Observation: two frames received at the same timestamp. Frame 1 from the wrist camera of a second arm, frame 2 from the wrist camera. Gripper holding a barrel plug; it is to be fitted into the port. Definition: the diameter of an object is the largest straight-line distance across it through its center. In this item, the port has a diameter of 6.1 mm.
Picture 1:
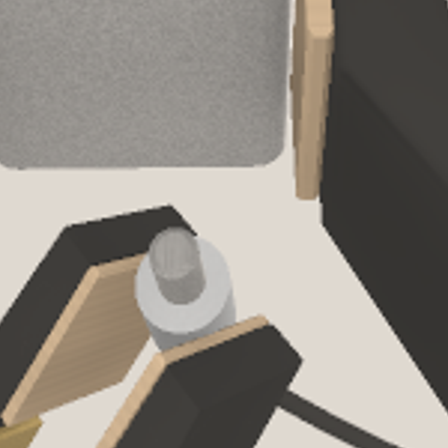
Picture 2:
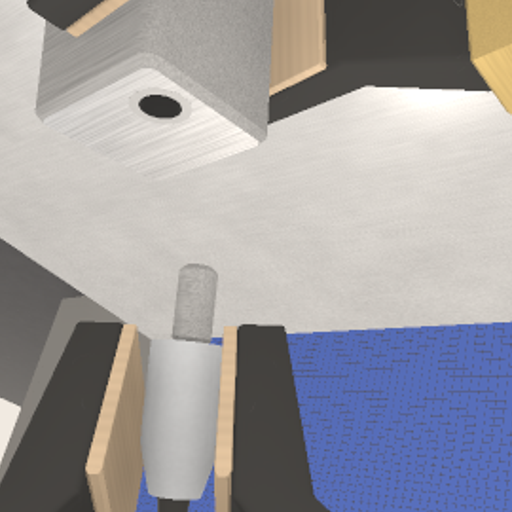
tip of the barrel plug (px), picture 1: (173, 250)
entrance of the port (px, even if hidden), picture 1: (96, 106)
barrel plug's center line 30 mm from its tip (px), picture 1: (196, 328)
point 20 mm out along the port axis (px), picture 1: (115, 207)
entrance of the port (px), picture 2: (160, 106)
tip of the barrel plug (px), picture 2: (199, 266)
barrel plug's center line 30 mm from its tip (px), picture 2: (175, 482)
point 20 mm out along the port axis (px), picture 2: (149, 241)
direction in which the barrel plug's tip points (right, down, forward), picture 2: [0.10, -0.99, 0.07]
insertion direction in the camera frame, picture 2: [0.05, -0.98, 0.17]
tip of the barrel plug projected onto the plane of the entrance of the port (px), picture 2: (209, 118)
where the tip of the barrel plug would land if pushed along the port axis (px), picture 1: (161, 141)
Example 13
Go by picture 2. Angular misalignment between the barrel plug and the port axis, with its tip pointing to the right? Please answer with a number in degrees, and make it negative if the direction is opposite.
2
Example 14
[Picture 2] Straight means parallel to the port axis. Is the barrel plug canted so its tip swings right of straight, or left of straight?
Right
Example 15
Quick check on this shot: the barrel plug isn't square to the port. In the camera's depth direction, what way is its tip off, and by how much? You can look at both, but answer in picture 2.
Toward the camera, 6°
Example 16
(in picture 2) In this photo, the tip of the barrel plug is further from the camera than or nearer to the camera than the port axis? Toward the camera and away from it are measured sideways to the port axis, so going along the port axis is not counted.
further
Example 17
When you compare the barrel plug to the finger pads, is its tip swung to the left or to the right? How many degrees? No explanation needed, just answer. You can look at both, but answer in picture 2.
right, 5°
